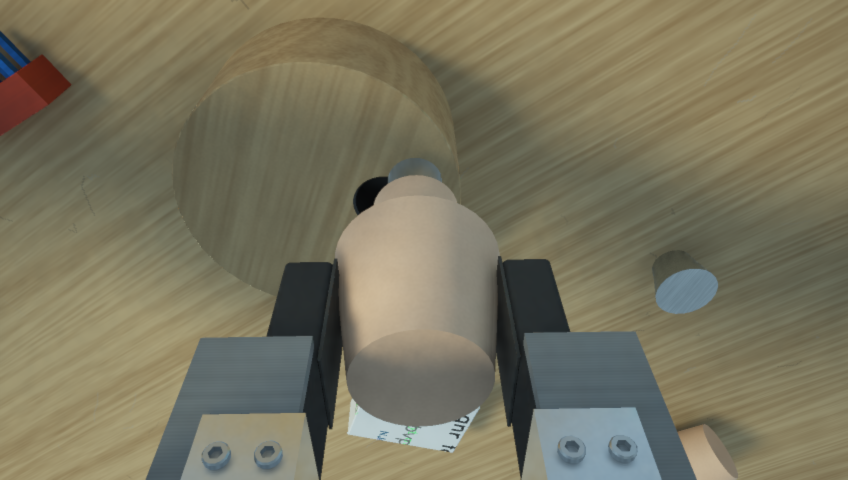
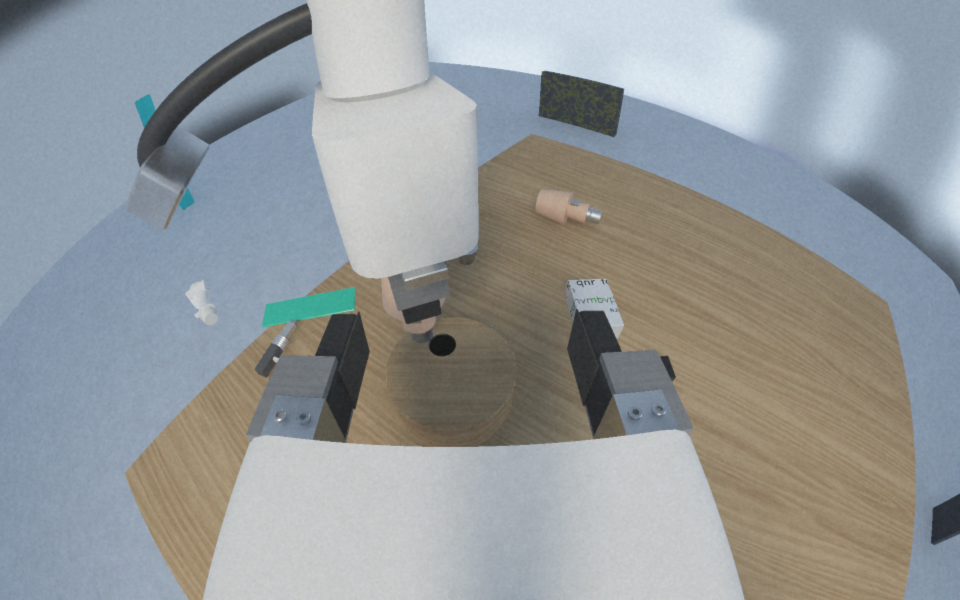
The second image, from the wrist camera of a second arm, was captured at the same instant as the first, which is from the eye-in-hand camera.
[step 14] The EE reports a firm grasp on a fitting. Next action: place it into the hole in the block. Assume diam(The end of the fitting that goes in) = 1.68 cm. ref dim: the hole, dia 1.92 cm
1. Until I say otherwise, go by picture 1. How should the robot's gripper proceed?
Shift the fitting 0.95 cm left and 1.28 cm away from the camera. Then guide it straight in.
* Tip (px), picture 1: [414, 180]
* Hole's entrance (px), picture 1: [384, 203]
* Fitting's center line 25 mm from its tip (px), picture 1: [416, 227]
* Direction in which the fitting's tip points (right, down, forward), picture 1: [-0.03, -0.60, 0.80]
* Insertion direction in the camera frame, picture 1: [-0.02, -0.60, 0.80]
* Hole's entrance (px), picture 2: [442, 344]
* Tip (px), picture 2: [422, 334]
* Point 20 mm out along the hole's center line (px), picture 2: [439, 328]
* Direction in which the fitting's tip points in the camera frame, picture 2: [0.03, 0.67, 0.74]
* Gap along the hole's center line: 0.58 cm
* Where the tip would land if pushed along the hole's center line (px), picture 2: [423, 339]
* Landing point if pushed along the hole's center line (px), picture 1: [414, 170]
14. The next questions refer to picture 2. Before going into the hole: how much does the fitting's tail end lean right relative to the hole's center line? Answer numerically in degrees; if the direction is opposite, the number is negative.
-0.1
